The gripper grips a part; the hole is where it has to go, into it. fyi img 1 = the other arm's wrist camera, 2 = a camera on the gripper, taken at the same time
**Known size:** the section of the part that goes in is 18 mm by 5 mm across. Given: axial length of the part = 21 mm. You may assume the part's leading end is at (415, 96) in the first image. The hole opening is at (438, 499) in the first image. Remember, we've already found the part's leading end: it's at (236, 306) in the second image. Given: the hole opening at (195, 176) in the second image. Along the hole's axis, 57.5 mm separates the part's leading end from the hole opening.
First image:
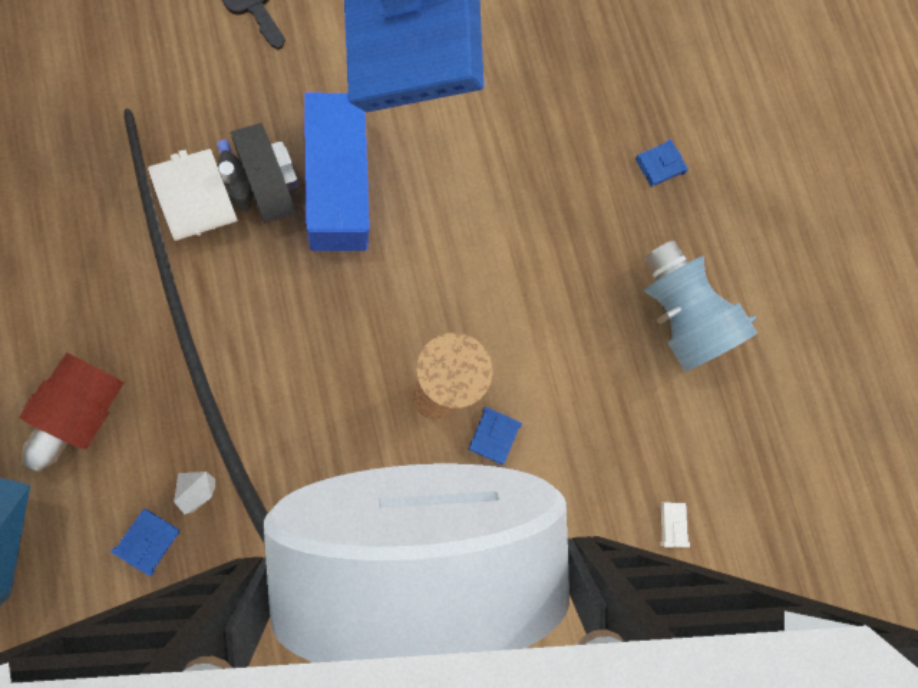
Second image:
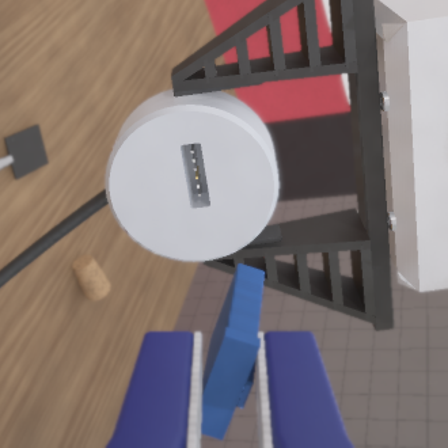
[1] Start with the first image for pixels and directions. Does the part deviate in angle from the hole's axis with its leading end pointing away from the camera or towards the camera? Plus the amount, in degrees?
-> Towards, 6°

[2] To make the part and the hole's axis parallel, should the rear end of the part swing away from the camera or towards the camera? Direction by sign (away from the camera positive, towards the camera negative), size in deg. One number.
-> -6

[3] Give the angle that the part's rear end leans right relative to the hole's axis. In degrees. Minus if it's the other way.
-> 0

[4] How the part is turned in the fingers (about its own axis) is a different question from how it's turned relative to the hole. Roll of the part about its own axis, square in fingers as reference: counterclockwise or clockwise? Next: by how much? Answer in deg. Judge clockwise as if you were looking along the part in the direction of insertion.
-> Clockwise, 17°

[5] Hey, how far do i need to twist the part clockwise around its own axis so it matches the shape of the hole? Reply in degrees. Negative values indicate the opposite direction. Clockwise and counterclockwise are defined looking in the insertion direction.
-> -25

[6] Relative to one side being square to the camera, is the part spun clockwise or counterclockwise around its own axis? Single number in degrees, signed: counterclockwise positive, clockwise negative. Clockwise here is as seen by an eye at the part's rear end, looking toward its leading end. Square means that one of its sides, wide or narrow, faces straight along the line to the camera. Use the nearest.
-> -25

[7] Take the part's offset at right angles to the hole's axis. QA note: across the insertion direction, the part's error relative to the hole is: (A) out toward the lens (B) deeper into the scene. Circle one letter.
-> A

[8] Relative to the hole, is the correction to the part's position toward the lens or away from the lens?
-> Away from the lens

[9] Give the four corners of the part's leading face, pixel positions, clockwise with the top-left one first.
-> (346, 102), (471, 77), (485, 90), (365, 113)

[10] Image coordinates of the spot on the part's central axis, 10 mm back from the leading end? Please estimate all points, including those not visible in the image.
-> (412, 22)

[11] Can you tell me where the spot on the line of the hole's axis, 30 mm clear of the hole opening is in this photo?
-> (427, 301)

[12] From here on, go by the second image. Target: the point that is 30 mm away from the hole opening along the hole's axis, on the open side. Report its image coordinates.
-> (190, 234)

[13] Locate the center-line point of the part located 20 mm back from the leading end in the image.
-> (224, 383)

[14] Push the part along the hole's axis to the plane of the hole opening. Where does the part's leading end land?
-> (233, 172)

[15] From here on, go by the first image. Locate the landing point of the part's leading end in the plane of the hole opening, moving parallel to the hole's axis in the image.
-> (437, 519)
